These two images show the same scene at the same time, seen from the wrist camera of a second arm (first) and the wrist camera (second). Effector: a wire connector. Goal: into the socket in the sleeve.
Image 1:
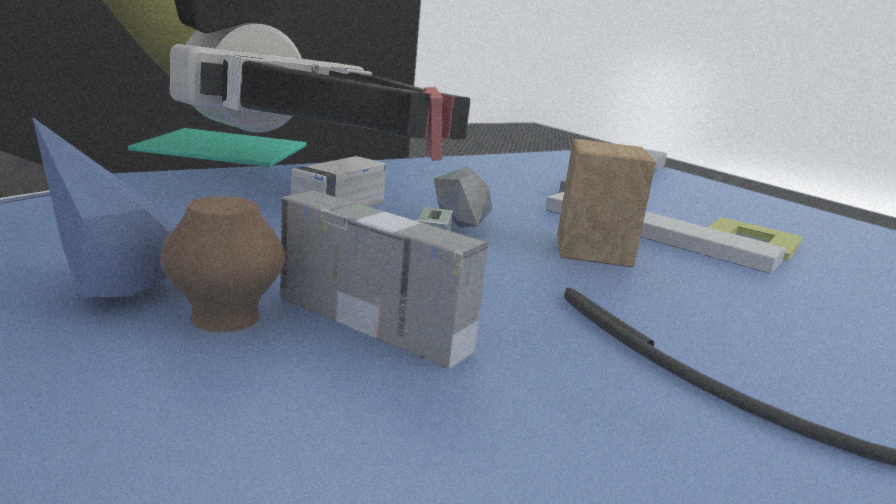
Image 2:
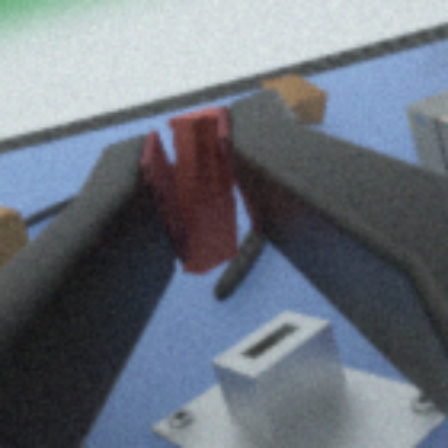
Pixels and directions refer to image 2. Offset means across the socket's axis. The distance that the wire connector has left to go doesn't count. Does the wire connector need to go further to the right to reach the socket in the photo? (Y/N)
Y

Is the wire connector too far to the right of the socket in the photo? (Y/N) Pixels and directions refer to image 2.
N

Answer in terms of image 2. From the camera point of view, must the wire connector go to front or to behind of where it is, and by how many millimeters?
To behind, 9 mm

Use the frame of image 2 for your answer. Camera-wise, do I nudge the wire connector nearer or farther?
farther

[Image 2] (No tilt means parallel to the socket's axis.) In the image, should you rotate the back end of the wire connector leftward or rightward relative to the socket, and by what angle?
Leftward, 13°

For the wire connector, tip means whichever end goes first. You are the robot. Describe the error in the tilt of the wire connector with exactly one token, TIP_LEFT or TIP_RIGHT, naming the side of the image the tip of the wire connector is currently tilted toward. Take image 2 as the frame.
TIP_LEFT

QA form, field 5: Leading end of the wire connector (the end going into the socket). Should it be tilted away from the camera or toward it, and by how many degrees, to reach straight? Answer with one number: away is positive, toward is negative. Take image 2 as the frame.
4°

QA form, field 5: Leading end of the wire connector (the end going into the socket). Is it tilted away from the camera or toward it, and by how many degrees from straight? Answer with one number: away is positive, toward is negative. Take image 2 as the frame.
-4°
